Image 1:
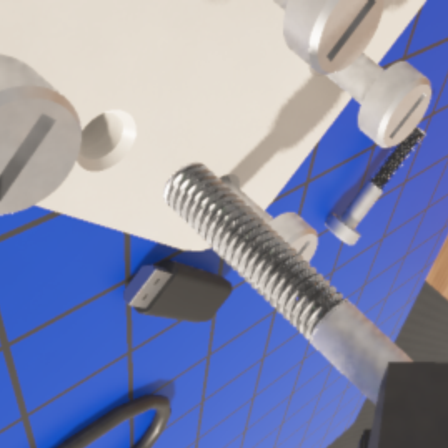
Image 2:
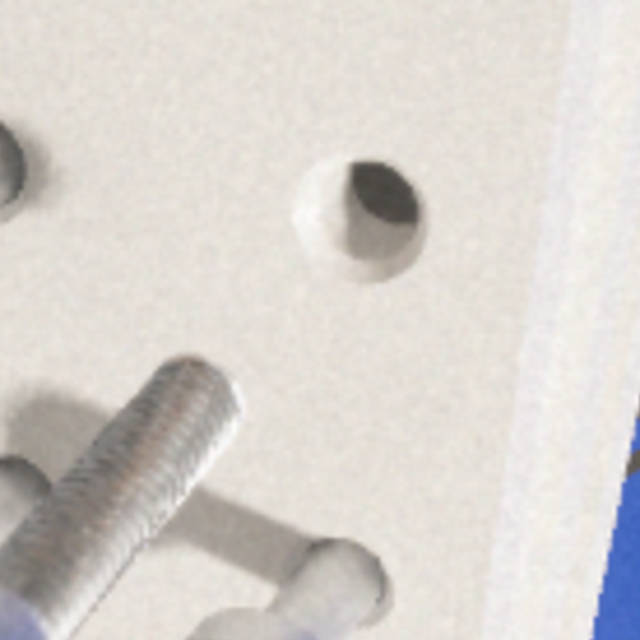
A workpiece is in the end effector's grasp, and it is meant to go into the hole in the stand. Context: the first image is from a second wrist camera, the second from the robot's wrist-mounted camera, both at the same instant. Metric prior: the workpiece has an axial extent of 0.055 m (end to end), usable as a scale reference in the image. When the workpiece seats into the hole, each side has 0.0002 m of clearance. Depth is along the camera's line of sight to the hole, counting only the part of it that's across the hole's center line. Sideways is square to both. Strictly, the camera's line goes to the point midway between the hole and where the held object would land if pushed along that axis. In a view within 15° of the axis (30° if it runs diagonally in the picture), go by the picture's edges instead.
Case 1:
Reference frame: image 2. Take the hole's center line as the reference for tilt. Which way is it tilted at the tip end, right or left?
left

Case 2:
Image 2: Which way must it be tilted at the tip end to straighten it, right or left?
right

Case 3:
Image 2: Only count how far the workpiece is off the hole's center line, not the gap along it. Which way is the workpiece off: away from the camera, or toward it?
away

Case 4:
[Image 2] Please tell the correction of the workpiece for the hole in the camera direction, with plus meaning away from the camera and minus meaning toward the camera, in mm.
-7.6 mm

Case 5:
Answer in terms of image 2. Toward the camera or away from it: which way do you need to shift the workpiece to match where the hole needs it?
Toward
